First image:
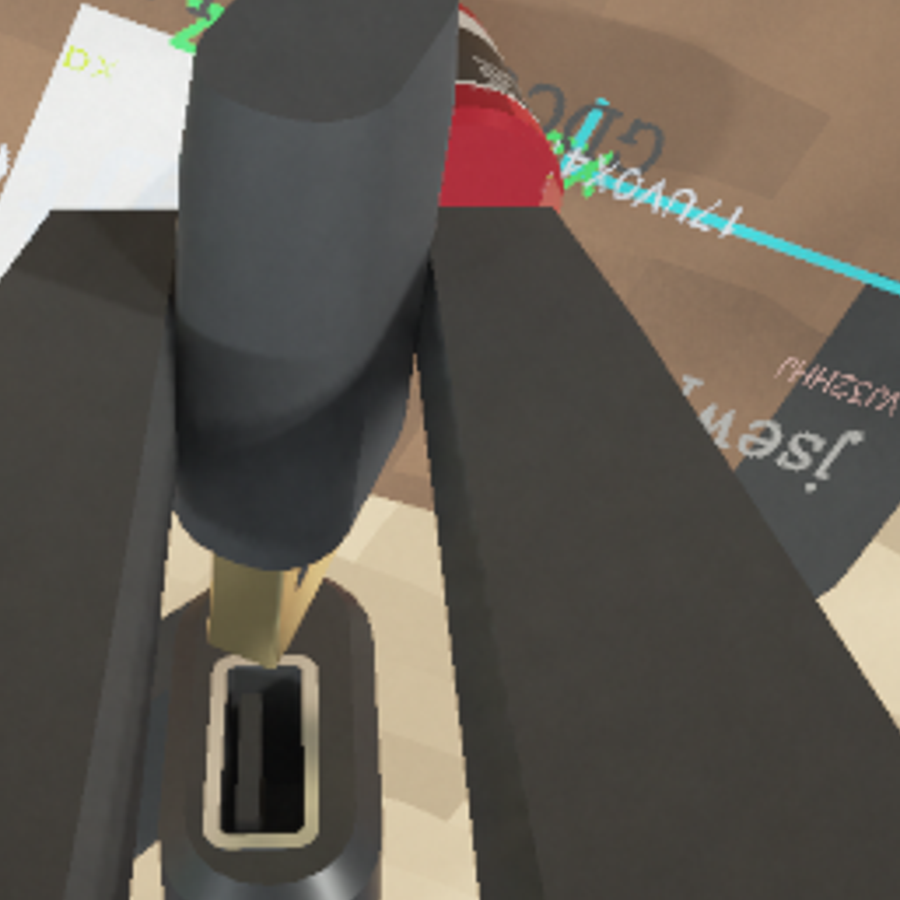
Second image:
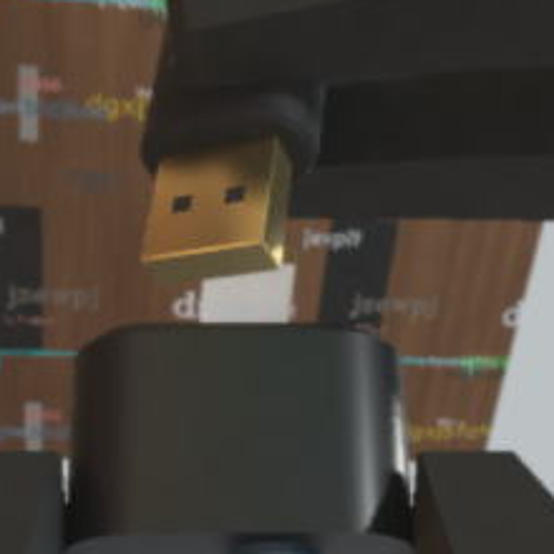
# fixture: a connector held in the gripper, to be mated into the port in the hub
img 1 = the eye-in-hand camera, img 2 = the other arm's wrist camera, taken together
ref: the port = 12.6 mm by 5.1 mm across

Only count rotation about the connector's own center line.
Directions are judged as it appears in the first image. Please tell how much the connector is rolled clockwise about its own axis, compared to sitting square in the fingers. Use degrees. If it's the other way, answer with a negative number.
24
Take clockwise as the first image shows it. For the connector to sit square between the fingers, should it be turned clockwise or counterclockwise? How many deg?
24° counterclockwise
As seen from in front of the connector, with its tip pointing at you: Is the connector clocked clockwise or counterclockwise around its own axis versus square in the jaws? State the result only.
Counterclockwise
